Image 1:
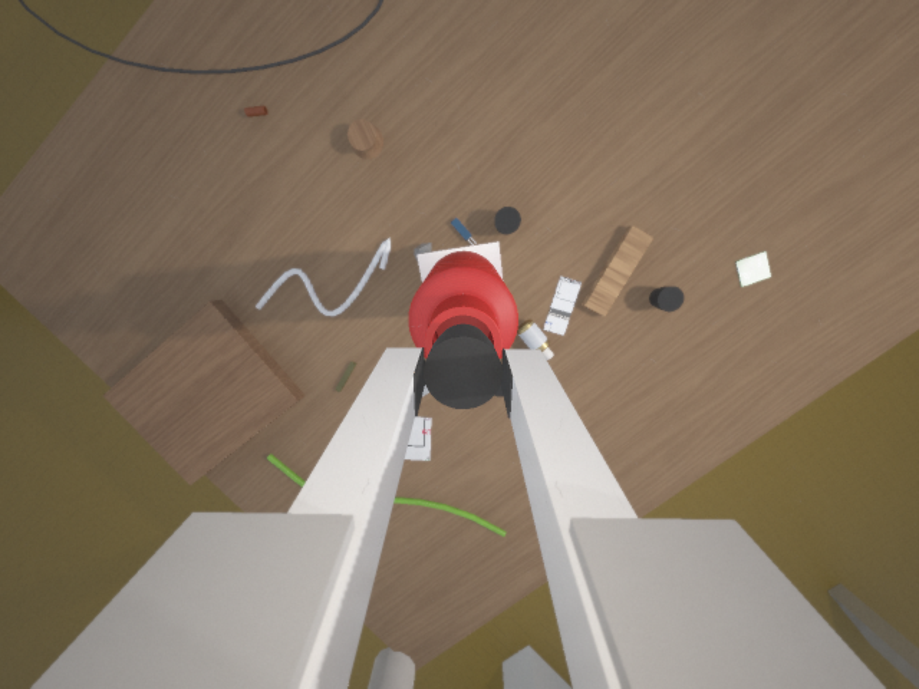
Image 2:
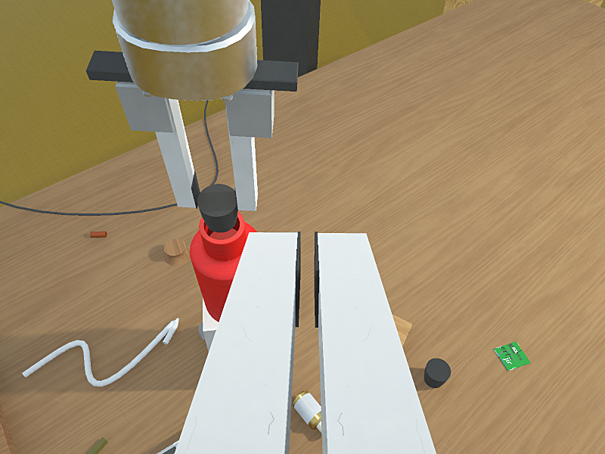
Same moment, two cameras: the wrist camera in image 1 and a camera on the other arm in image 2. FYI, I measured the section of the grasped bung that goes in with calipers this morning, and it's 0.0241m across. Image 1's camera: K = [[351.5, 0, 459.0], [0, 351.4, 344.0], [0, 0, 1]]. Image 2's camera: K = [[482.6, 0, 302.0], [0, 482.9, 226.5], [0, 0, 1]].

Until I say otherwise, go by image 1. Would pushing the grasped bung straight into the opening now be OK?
Yes. It's lined up and straight, so push it straight in.
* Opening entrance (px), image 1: (462,345)
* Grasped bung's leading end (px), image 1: (463,349)
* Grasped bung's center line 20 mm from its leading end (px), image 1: (463,370)
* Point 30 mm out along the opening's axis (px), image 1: (462,376)
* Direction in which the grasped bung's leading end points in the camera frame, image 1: [0.01, -0.34, 0.94]
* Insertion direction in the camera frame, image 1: [0.01, -0.34, 0.94]
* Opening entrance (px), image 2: (221,224)
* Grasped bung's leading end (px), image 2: (221,219)
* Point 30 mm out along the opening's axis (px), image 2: (217,198)
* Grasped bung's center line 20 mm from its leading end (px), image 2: (218,202)
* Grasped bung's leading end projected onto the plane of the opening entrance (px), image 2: (222,224)
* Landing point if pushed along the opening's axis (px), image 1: (463,344)
